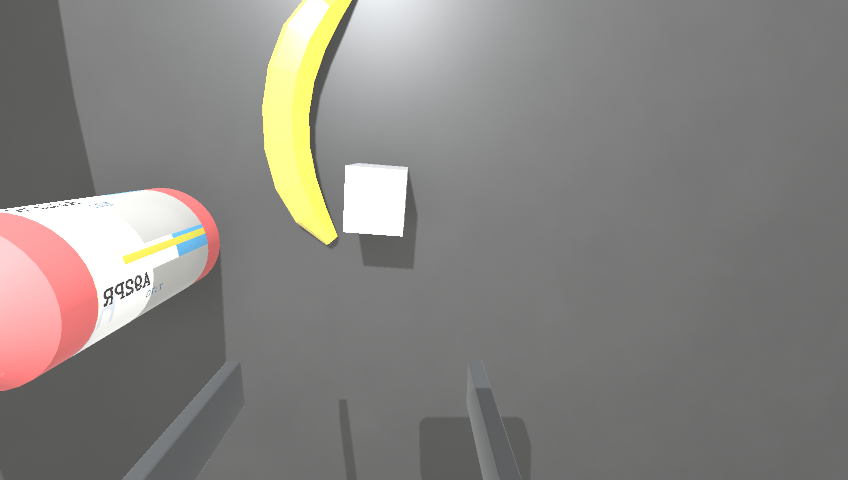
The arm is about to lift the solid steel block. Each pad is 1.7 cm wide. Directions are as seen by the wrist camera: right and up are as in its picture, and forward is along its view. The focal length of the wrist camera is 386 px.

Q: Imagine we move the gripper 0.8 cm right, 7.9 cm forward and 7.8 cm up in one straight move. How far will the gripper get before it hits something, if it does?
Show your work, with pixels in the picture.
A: Path of the gripper's tip: (356, 381) to (397, 184)
Height above the table: 13.4 cm to 4.1 cm
Nothing is in the way.
Answer: All the way
